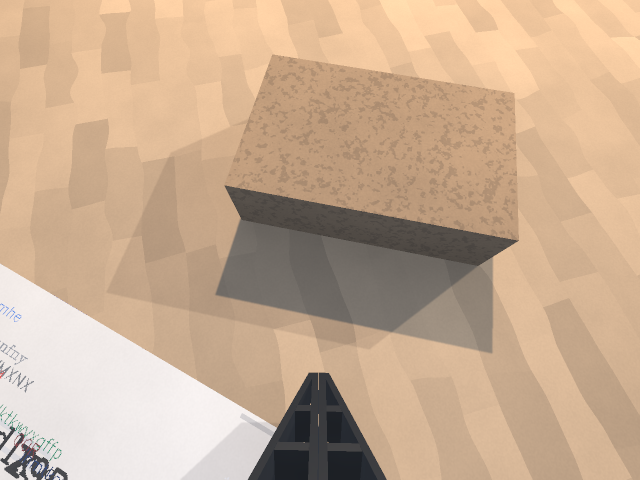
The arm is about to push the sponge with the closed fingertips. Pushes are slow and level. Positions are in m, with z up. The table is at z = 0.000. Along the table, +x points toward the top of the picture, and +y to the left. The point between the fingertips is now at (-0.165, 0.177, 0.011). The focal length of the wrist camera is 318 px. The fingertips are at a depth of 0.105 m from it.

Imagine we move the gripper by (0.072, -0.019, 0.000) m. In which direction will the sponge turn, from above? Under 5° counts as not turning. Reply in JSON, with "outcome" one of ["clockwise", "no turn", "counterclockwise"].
{"outcome": "no turn"}
